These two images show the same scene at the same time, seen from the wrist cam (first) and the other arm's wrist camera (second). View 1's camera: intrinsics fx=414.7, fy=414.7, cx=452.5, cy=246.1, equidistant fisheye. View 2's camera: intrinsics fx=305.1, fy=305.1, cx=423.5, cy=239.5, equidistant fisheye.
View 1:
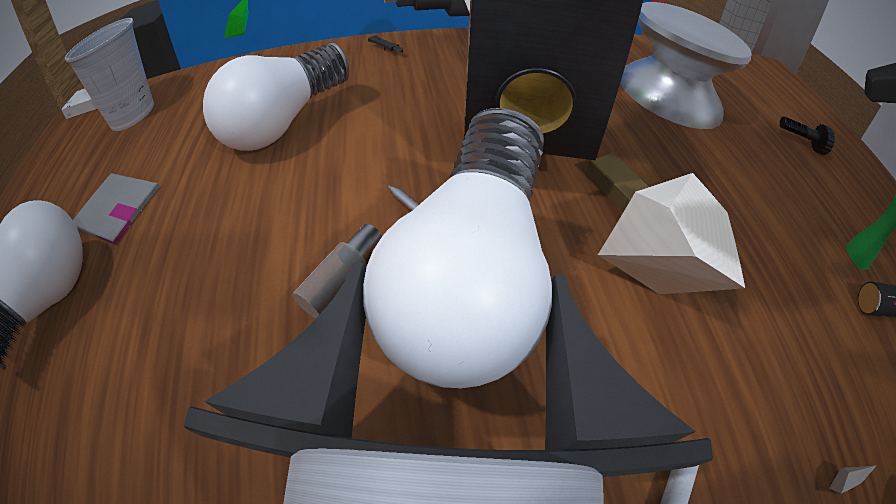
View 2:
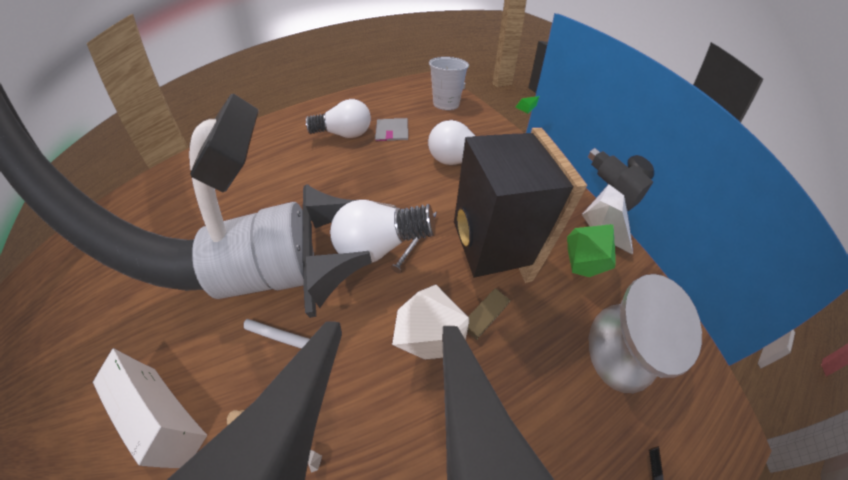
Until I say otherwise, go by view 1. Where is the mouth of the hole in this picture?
(536, 104)
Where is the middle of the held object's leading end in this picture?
(507, 133)
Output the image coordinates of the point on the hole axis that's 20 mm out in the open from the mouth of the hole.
(540, 136)
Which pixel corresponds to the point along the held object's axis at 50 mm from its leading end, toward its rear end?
(464, 271)
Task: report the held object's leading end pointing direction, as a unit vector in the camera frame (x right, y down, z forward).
[0.29, -0.88, 0.37]
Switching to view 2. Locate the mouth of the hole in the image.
(463, 227)
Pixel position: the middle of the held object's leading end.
(432, 220)
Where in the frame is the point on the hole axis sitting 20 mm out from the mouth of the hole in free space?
(437, 231)
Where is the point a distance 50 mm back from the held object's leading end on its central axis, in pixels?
(370, 230)
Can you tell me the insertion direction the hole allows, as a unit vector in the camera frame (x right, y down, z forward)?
[0.98, -0.16, 0.14]
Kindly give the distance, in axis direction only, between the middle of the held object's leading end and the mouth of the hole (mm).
20.9 mm
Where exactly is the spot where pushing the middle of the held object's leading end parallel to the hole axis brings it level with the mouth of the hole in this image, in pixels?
(458, 215)
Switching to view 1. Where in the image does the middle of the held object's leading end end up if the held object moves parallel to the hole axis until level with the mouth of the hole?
(506, 100)
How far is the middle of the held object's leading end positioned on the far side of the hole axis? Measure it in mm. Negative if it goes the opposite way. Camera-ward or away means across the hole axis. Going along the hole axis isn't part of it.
-2.7
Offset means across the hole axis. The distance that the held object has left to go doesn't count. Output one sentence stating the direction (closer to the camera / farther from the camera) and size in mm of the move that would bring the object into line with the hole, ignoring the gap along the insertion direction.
Move it 2.7 mm farther from the camera.
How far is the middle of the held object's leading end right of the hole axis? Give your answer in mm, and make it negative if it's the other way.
-10.9
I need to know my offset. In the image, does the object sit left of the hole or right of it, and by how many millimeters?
Left of it, 10.9 mm
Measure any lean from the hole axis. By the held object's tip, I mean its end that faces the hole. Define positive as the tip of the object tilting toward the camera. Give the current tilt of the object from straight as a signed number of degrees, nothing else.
13
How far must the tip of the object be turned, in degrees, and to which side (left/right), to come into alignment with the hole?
14 degrees, left
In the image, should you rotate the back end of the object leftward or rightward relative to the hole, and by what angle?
Rightward, 14°
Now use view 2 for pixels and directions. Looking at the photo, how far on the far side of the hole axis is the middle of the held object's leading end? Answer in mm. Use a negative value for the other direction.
6.4
